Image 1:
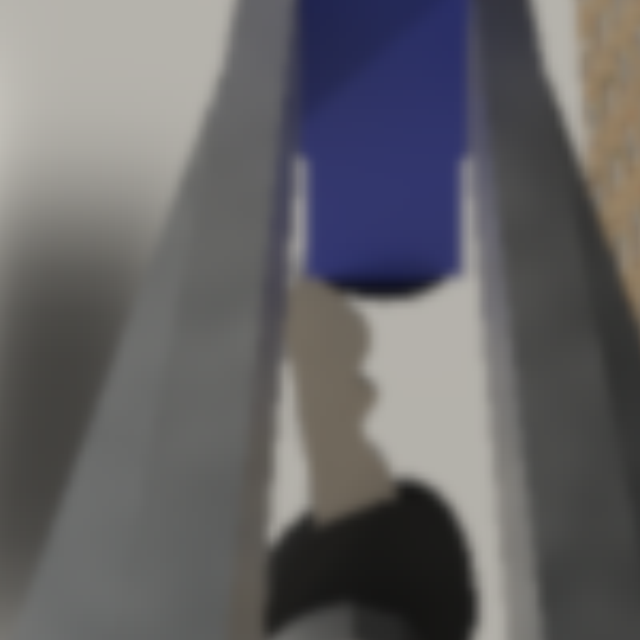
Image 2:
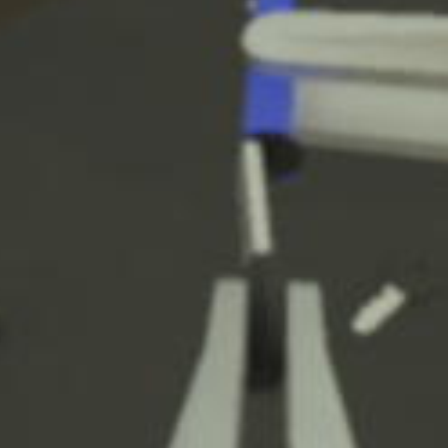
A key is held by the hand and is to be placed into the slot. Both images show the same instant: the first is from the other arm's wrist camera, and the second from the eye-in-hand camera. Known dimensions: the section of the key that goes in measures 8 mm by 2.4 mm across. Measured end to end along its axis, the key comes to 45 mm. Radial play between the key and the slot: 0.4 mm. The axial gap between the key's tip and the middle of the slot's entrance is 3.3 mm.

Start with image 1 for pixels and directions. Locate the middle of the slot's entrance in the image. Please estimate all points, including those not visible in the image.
(384,248)
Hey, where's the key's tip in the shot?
(313,254)
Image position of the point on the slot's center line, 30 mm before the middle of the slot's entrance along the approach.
(384,531)
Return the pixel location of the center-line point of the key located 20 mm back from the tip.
(346,456)
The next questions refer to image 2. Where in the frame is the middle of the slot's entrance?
(268,156)
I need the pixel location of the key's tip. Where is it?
(245,144)
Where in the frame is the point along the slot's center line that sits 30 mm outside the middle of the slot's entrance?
(261,287)
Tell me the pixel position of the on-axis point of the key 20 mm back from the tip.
(254,239)
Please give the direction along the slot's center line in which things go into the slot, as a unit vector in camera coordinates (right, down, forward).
[0.05, -0.67, 0.74]
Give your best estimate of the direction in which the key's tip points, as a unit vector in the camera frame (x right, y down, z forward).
[-0.09, -0.77, 0.63]
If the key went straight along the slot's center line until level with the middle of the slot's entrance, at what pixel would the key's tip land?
(246,132)
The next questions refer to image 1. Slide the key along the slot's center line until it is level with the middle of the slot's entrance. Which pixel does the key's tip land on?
(312,223)
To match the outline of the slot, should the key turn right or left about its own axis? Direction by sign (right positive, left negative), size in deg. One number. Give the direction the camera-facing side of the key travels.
-18
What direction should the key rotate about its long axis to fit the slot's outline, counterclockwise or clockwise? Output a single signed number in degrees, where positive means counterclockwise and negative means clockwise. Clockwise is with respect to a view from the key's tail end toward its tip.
18
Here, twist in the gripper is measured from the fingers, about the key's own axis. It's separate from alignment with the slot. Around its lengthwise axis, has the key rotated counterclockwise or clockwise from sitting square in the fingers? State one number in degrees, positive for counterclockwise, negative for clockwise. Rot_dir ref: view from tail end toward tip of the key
-13
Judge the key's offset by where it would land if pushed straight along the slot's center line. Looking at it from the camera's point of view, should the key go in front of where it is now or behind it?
front
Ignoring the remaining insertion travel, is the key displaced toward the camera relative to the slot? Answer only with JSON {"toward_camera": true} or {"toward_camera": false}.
{"toward_camera": false}
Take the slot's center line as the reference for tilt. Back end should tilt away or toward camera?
away
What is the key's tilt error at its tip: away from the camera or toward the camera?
The tip is off by 7° away from the camera.
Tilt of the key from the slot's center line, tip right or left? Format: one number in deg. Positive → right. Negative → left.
-9
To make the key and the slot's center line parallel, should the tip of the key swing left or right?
right
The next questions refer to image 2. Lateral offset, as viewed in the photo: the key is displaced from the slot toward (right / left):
Left
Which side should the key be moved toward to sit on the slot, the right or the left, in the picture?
right
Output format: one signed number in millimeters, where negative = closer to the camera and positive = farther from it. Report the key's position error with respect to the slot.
-6
